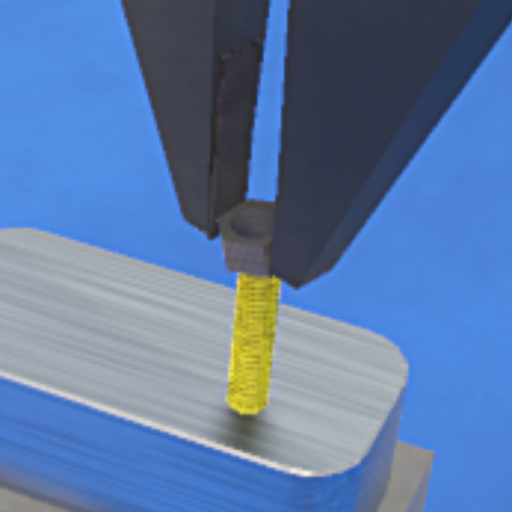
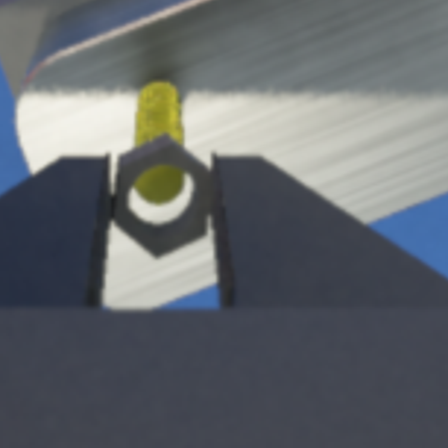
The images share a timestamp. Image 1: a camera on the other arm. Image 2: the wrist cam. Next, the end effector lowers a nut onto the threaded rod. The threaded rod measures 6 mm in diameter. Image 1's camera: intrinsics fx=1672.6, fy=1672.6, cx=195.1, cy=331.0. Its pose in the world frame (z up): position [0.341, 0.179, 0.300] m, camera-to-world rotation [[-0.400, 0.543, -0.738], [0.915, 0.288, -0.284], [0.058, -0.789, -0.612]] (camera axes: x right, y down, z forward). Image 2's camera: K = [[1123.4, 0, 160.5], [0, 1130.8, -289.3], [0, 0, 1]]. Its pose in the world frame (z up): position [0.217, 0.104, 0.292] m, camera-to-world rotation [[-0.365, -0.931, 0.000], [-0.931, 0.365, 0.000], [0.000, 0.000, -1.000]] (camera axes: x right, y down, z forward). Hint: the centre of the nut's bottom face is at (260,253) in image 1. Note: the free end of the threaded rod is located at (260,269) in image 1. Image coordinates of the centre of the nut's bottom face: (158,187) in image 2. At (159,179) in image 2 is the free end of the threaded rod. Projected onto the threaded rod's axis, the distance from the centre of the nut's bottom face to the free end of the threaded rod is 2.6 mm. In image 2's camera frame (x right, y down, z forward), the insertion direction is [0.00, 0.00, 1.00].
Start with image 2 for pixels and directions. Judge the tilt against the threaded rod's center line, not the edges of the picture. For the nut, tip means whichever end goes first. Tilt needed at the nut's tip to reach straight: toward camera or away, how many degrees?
Toward, 8°
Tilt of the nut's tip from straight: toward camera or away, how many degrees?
Away, 8°
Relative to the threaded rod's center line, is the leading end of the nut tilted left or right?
left
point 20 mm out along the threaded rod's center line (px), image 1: (273,138)
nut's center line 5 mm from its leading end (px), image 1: (257,222)
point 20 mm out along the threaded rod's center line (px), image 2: (158,273)
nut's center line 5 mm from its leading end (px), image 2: (164,201)
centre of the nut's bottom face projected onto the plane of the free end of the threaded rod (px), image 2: (158,176)
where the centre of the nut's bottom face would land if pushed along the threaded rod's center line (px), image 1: (259,270)
